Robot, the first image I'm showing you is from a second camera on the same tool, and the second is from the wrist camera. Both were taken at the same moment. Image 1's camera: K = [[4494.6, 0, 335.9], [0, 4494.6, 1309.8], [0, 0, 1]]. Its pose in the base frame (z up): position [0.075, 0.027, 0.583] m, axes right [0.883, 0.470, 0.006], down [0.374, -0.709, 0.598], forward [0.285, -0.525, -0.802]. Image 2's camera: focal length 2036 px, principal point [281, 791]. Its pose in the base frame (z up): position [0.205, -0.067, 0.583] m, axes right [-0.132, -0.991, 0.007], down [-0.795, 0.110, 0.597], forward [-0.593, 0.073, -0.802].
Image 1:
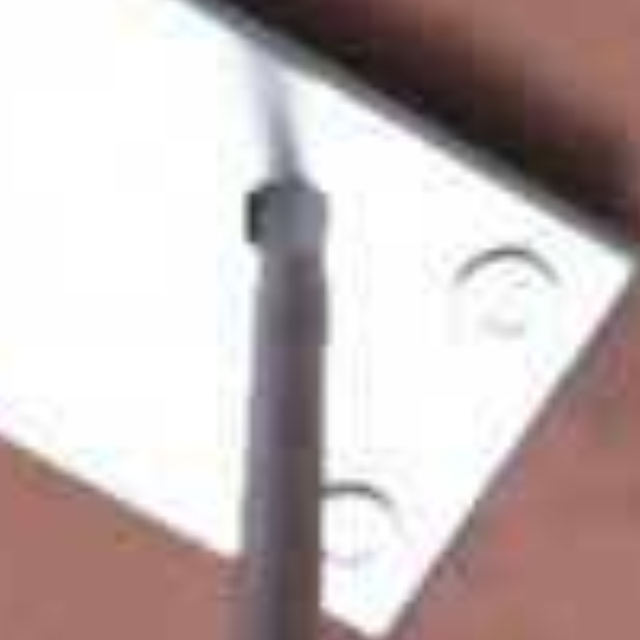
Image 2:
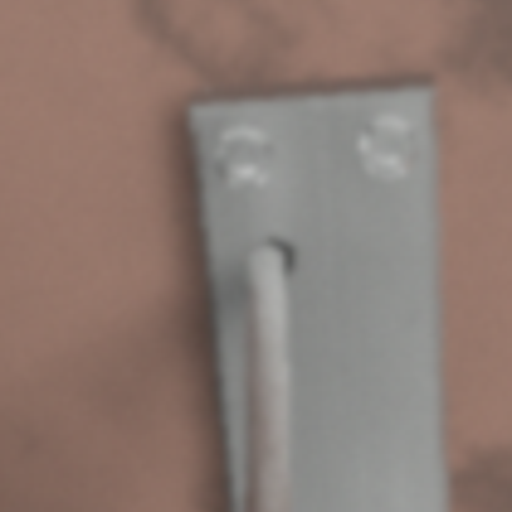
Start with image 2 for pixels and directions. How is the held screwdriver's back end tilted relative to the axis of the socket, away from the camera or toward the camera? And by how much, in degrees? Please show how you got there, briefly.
If it were straight, the held screwdriver would be seen about 22° from end-on
It's seen about 23° from end-on
Its back end leans 23 - 22 = 1° away from the camera, so its tip points toward the camera
Answer: away, 1°
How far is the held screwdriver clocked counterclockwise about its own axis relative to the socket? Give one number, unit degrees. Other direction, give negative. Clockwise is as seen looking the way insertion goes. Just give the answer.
-5
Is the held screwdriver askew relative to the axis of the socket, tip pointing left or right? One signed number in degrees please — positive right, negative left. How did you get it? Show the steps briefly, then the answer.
Tip at [266, 259]
50 mm back along its center line: [267, 476]
If it were straight, that would be at [266, 467]
The difference has a component of 0.6 px right
At about 10.84 px/mm, that's 0.6 / 10.84 = 0.1 mm
Its back end leans asin(0.1 / 50) = 0° that way
Answer: 0
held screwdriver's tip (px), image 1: [295, 206]
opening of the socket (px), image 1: [285, 218]
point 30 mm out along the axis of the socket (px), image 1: [282, 481]
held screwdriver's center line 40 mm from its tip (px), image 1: [280, 562]
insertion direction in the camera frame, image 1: [-0.01, -0.60, 0.80]
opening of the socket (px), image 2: [273, 259]
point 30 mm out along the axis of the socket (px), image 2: [275, 374]
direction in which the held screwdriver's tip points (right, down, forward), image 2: [-0.01, -0.61, 0.79]
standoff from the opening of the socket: 0.2 mm
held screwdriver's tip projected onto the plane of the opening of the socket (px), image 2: [266, 259]
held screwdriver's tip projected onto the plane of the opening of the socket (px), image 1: [295, 205]
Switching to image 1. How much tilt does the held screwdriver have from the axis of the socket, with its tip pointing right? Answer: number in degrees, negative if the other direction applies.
1
